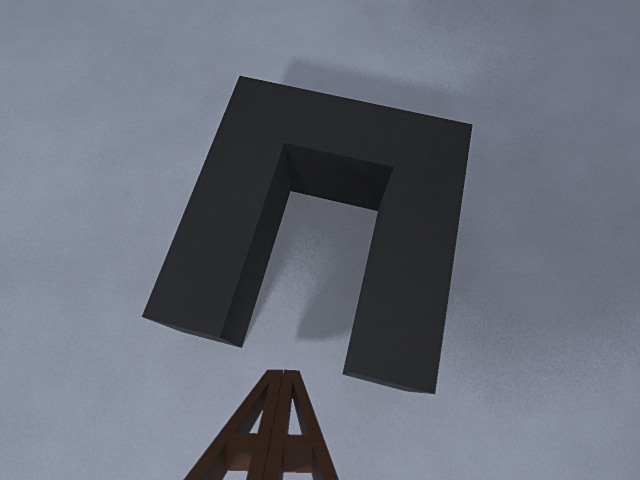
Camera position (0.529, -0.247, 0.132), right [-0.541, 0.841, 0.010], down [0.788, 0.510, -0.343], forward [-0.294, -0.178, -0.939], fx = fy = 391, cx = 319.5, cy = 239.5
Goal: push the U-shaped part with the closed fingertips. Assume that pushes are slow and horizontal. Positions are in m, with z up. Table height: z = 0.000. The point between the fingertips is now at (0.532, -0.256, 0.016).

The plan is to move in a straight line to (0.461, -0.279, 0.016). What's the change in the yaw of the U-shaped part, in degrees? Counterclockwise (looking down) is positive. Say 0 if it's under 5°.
0

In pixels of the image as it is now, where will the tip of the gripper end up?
(346, 153)
